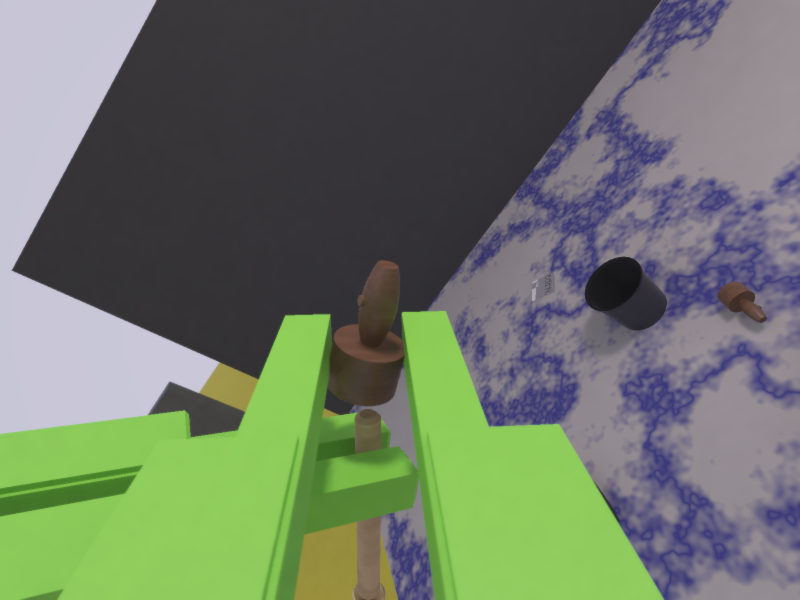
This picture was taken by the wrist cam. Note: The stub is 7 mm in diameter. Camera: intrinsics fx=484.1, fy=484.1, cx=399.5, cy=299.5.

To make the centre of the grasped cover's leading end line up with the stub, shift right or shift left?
right

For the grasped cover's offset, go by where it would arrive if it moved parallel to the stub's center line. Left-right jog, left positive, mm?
-2 mm

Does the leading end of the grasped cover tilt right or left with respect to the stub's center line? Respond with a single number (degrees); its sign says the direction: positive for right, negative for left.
-11

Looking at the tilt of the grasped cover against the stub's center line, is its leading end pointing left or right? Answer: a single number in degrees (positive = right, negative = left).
-11

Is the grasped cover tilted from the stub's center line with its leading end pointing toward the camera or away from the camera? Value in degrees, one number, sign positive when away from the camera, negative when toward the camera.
4

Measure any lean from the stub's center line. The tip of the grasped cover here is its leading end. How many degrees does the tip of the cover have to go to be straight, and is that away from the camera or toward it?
4°, toward the camera

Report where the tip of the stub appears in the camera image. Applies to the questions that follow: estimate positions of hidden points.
(367, 413)

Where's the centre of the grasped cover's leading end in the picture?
(360, 384)

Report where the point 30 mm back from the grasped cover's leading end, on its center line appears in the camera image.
(384, 279)

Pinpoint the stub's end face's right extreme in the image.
(376, 413)

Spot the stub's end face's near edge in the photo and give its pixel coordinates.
(367, 418)

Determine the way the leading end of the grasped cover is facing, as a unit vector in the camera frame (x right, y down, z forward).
[-0.22, 0.89, 0.39]

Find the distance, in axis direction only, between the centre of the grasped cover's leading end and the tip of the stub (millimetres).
9 mm

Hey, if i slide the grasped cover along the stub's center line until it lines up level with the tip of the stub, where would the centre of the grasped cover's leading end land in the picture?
(361, 413)

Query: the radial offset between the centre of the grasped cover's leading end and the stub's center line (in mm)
2 mm
